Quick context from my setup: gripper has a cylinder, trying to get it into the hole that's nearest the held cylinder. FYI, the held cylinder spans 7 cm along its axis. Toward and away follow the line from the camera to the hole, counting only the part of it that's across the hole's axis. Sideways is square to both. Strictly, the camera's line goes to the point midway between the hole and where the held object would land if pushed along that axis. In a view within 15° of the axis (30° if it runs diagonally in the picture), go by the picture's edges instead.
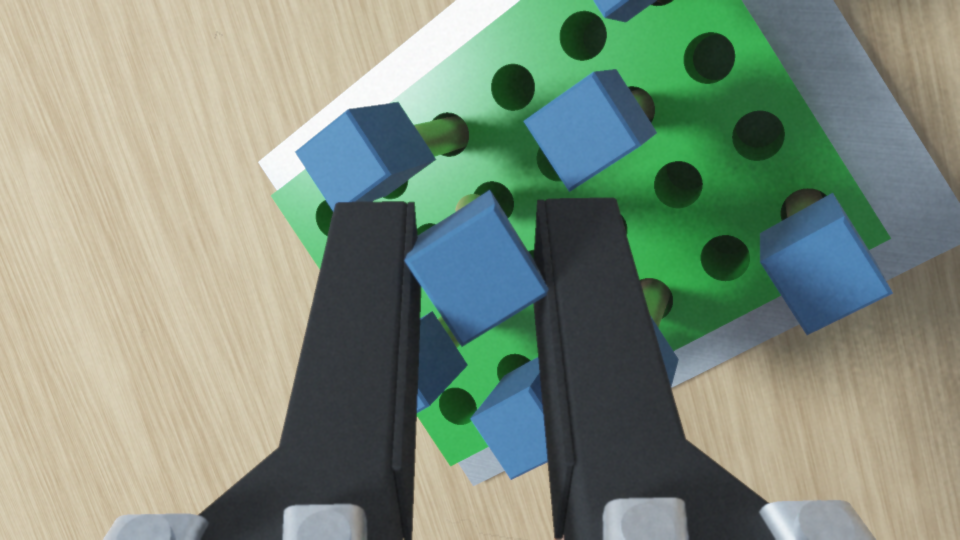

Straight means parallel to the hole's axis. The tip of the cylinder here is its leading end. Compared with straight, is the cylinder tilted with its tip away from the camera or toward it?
It's tilted with its tip away from the camera.
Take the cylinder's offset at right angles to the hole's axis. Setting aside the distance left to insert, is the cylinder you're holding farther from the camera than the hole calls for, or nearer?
Farther
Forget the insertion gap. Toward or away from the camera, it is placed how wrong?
Too far away from the camera
